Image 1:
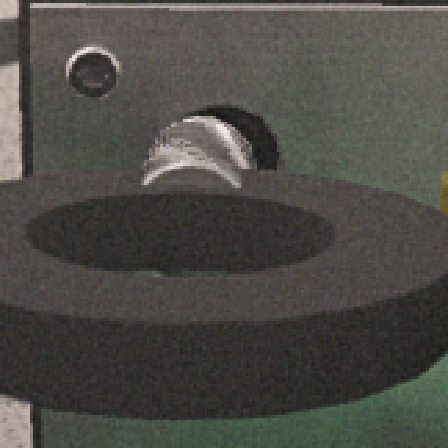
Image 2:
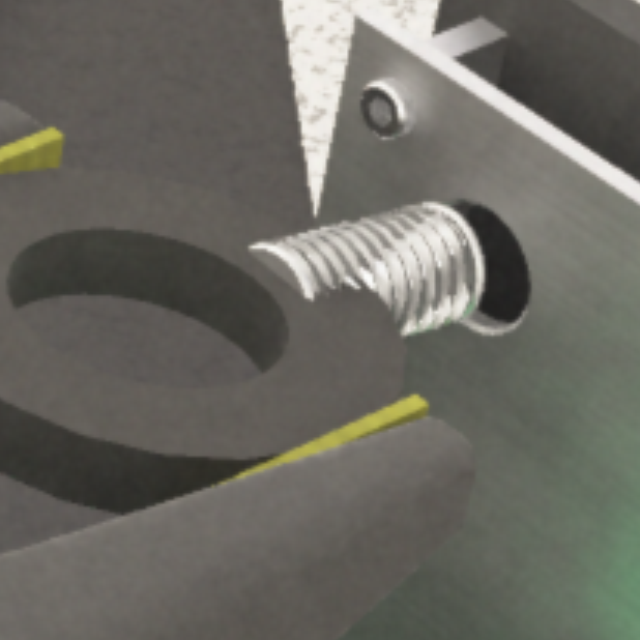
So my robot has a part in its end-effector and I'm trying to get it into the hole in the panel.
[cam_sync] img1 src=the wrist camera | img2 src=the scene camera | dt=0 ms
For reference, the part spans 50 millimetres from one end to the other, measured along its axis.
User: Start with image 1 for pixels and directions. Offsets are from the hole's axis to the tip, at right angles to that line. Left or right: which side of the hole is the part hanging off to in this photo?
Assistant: left

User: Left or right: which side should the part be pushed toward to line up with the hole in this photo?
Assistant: right

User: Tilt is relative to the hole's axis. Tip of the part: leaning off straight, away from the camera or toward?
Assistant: Away

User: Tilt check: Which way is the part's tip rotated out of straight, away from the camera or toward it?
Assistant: The tip is rotated 7° away from the camera.

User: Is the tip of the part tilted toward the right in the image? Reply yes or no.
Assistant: yes

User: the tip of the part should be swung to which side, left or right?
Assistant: left

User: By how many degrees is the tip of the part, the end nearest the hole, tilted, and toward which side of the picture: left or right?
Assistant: 3° to the right
